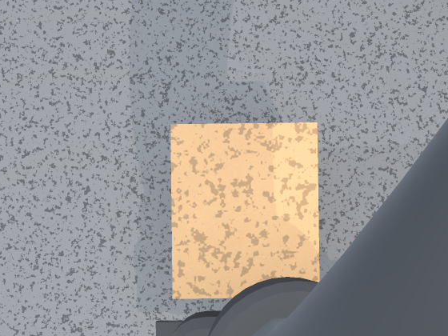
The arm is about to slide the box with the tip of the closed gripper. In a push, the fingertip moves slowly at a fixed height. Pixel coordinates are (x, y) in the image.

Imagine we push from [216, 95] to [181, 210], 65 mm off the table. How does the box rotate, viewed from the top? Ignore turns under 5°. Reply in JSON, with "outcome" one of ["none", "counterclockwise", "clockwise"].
{"outcome": "counterclockwise"}

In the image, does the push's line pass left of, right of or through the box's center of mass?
Left of it

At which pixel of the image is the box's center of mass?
[243, 215]
